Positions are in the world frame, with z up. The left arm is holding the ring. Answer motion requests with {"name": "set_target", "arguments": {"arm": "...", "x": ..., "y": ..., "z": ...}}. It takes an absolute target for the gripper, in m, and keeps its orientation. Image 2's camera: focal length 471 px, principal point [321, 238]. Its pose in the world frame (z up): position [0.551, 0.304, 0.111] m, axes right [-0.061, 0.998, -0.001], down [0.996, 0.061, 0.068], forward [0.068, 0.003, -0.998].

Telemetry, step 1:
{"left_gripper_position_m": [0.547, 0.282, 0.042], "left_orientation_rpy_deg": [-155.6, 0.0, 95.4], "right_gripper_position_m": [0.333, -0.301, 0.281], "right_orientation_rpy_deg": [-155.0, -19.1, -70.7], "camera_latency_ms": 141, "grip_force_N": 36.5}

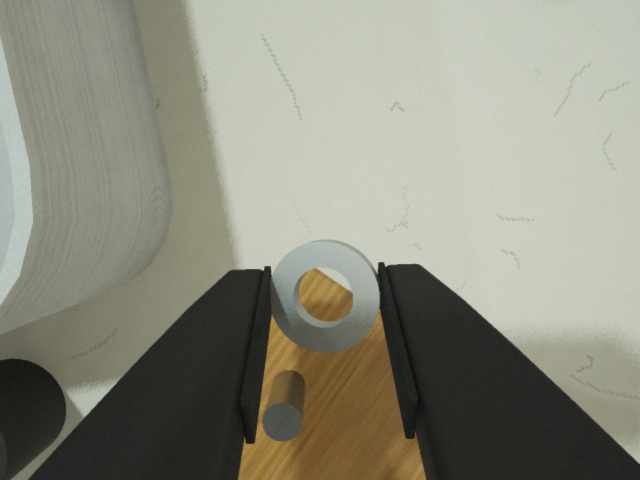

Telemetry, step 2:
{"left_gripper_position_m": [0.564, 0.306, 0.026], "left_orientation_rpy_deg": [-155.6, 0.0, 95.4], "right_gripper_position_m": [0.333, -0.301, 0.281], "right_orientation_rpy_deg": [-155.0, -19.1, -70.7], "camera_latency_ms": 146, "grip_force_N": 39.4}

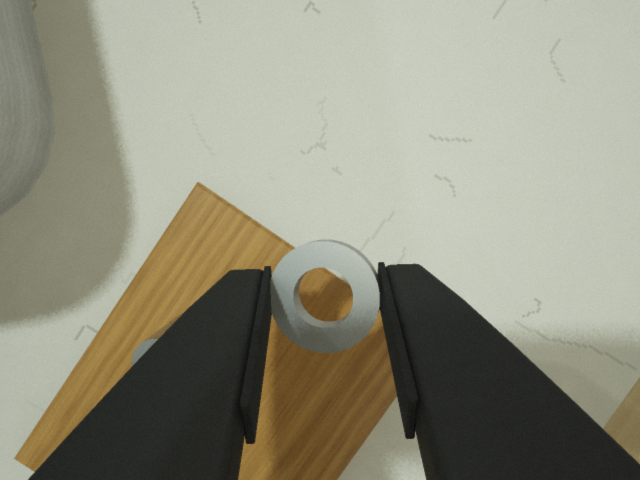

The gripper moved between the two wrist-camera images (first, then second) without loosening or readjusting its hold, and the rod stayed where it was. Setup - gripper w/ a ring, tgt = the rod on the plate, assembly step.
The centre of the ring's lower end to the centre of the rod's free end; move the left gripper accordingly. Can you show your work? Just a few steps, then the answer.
Now at [0.564, 0.306, 0.026]
Move by [0.016, -0.031, -0.003]
x: 0.564 + 0.016 = 0.580
y: 0.306 - 0.031 = 0.275
z: 0.026 - 0.003 = 0.023
=> {"name": "set_target", "arguments": {"arm": "left", "x": 0.580, "y": 0.275, "z": 0.023}}

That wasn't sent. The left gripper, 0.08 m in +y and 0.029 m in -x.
{"name": "set_target", "arguments": {"arm": "left", "x": 0.535, "y": 0.386, "z": 0.026}}
